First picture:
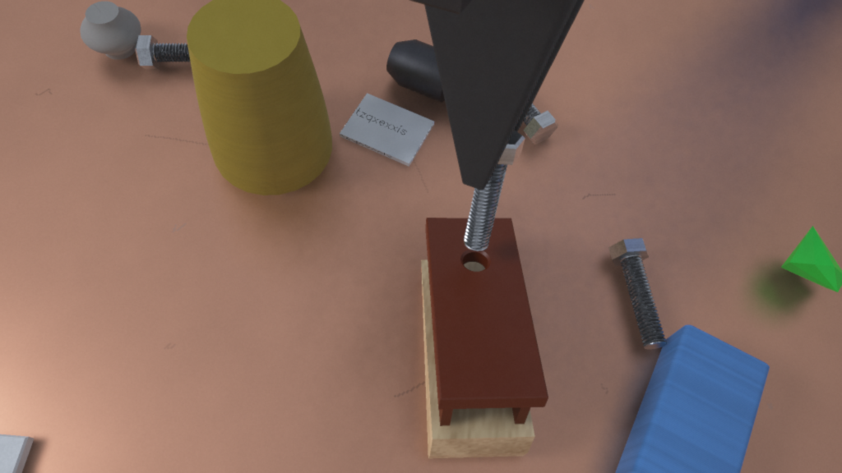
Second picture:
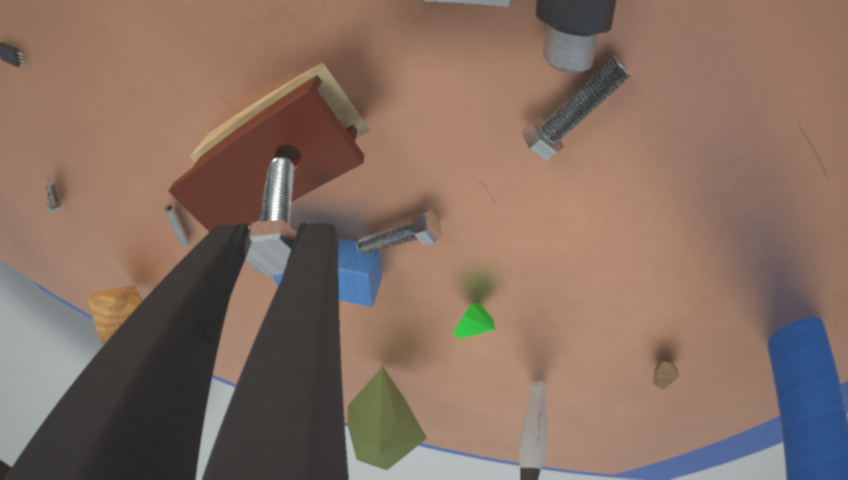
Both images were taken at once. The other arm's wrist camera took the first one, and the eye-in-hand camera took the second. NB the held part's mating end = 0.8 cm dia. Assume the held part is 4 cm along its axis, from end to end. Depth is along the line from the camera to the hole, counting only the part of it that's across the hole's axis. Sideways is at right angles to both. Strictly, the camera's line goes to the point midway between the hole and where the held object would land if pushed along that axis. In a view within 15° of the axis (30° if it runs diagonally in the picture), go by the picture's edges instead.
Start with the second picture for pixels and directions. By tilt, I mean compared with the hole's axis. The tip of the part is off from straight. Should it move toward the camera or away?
toward

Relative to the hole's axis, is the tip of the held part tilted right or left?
Left

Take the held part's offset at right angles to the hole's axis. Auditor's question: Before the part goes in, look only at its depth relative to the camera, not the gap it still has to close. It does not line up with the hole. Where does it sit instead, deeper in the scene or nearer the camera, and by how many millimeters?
Nearer the camera, 0.8 mm

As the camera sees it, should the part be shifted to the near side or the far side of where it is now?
the far side

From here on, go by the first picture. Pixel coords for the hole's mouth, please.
[475, 260]

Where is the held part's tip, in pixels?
[475, 243]

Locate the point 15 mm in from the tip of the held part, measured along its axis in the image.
[484, 205]

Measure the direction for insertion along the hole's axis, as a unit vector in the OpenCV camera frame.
[-0.05, 0.68, 0.73]

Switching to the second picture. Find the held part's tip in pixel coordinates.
[281, 167]

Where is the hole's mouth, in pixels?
[287, 157]

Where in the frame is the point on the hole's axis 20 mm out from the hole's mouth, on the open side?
[272, 194]

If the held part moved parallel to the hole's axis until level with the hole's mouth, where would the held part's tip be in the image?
[287, 155]

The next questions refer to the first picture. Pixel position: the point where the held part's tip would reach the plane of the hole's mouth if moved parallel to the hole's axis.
[473, 259]

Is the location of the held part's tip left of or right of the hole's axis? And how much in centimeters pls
0.09 cm left

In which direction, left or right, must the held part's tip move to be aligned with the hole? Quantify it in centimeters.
0.09 cm right
